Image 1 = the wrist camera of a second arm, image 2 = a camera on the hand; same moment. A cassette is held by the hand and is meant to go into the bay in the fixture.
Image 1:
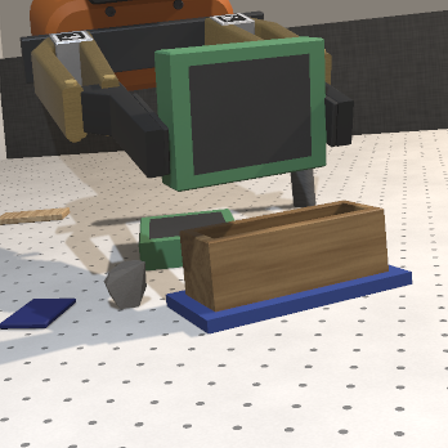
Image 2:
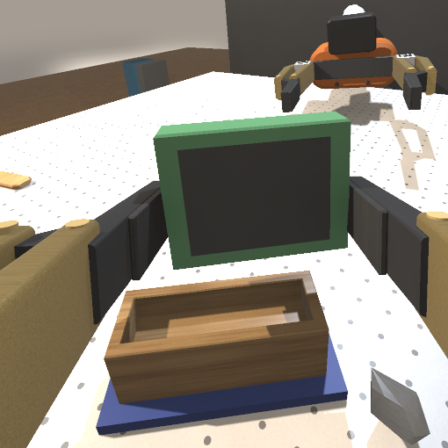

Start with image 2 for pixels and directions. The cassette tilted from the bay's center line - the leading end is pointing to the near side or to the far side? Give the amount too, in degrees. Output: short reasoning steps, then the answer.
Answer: Leading end at (260, 248)
30 mm back along its center line: (255, 171)
If it were straight, that would be at (256, 176)
The difference has a component of 5.2 px to the far side
At about 1.53 px/mm, that's 5.2 / 1.53 = 3.4 mm
Its top leans asin(3.4 / 30) = 7° that way, so its leading end points to the near side
Answer: 7° to the near side
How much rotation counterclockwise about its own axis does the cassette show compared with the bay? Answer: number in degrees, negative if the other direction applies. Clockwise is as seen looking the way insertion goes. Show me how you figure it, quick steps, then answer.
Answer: Across its leading end, its midline runs from (177, 259) to (338, 239)
Matched to the bay, that would run from (178, 257) to (339, 240)
So it's rolled about 1° counterclockwise
Answer: 1
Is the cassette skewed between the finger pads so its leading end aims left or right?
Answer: Right
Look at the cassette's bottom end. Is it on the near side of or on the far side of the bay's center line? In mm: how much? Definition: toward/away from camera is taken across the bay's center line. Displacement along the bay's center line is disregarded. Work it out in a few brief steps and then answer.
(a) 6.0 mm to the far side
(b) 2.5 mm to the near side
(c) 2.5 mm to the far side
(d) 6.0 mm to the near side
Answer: Image 2: leading end at (260, 248), bay at (219, 308)
Image 1: leading end at (246, 175), bay at (282, 219)
Let g be the gap along the axis, d the offset away from image 2's camera, and s the offset to the right in image 2
s ≈ 16.5 mm
In image 2 it looks 15.9 mm out along the axis: 0.64 g + 0.76 d - 0.07 s = 15.9
In image 1 it looks 16.4 mm out along the axis: 0.98 g - 0.18 d - 0.1 s = 16.4
Solving: g = 19.5 mm, d = 6.0 mm
Answer: a
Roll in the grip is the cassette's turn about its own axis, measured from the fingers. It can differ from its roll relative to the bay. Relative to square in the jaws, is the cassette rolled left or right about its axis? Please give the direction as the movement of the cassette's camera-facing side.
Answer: Right
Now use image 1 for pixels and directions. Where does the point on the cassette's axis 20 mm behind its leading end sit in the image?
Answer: (244, 120)
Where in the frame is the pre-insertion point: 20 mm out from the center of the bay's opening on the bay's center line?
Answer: (277, 166)
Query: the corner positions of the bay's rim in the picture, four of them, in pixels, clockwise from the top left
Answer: (194, 230), (341, 202), (367, 208), (214, 238)
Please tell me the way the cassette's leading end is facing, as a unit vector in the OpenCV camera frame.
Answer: [0.05, 0.98, 0.19]
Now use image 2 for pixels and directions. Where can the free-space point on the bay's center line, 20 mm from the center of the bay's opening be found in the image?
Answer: (214, 265)
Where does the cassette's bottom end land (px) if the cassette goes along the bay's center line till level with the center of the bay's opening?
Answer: (262, 288)
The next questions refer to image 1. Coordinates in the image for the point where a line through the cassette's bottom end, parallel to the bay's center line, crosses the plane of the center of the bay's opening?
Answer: (251, 229)
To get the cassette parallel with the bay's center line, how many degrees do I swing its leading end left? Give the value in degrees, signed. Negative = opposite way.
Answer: -3
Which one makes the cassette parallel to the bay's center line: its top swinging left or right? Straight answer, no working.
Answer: Left
